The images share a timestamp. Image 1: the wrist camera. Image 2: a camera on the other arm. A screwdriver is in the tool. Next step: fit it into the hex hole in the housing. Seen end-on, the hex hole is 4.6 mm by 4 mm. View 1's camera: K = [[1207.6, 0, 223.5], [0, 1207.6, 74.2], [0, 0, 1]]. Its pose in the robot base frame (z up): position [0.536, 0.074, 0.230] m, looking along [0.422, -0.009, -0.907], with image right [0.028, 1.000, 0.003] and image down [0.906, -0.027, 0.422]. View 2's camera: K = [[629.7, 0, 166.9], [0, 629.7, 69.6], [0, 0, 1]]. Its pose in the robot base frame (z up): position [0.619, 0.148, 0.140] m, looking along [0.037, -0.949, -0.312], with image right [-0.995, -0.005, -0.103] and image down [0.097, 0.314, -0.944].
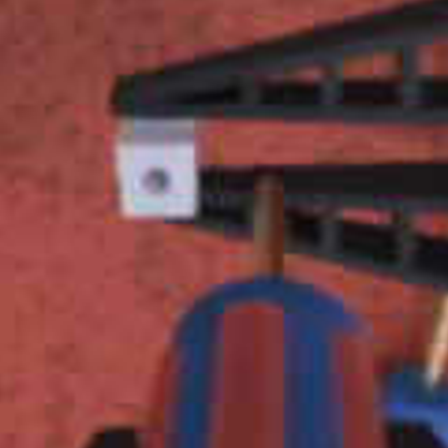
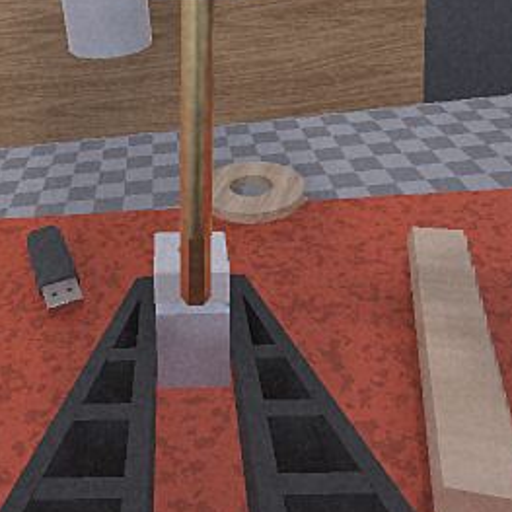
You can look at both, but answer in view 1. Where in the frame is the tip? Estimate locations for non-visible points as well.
(270, 187)
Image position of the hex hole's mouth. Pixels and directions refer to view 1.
(156, 181)
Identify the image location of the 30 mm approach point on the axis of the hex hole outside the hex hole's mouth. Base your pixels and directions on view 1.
(143, 292)
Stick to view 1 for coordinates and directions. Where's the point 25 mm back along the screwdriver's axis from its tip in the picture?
(269, 275)
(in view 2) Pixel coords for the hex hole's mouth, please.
(190, 249)
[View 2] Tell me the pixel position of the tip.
(195, 298)
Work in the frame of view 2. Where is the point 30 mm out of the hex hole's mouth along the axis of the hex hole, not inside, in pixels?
(186, 69)
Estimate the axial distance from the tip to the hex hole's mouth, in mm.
3
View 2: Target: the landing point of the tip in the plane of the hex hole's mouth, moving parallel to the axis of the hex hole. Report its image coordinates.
(195, 319)
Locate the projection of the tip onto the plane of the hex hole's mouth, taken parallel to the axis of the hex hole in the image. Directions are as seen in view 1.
(269, 177)
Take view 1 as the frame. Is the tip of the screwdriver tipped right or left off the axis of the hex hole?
Right
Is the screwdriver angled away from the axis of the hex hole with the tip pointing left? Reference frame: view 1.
No
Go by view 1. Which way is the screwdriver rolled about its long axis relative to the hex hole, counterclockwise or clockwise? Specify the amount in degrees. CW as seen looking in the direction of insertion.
Can't tell exactly from this view: somewhere between 4.0° clockwise and 28.0° counterclockwise. I'd look again from closer, or from another side.
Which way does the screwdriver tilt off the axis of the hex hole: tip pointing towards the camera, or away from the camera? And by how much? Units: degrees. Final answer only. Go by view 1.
1.5° away
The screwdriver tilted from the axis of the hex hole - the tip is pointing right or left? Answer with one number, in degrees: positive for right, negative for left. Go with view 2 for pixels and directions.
-1.5
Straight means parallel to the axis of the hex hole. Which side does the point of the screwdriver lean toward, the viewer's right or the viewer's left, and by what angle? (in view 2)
The viewer's left, 1.5°
